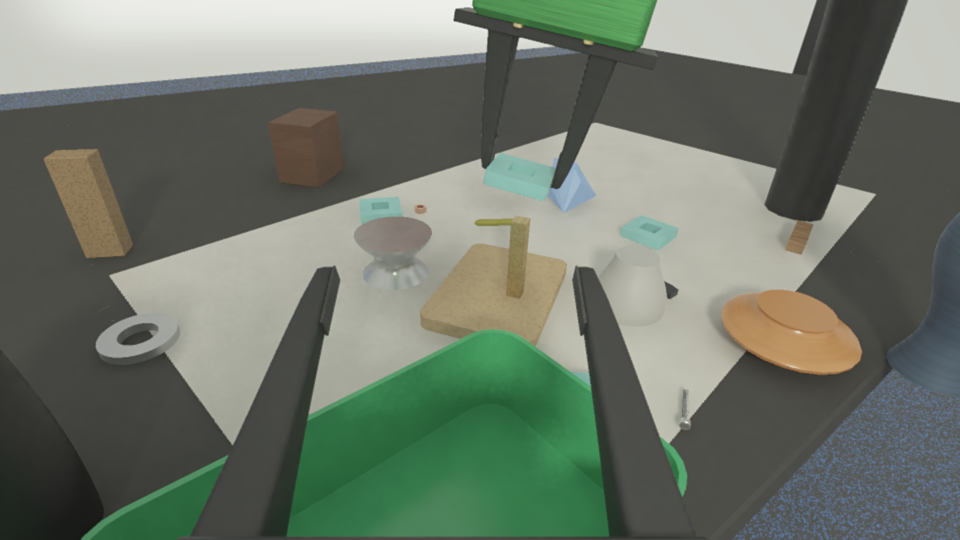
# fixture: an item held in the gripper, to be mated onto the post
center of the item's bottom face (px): (519, 182)
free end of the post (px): (520, 219)
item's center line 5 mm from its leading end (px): (521, 174)
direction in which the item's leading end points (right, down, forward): [-0.19, 0.83, 0.52]
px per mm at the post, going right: 1.7
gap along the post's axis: 24.8 mm
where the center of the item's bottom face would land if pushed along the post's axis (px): (516, 221)
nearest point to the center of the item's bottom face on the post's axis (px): (524, 180)

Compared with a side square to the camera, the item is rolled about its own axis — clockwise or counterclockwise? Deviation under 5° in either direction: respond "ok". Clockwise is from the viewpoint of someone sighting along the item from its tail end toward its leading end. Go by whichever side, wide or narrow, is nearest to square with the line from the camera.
clockwise

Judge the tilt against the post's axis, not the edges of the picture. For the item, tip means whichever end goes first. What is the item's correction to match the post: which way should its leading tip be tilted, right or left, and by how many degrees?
Right, 9 degrees

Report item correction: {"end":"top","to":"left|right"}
{"end":"top","to":"left"}

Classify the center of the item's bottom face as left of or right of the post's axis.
left

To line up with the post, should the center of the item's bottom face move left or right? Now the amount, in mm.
right, 2.5 mm
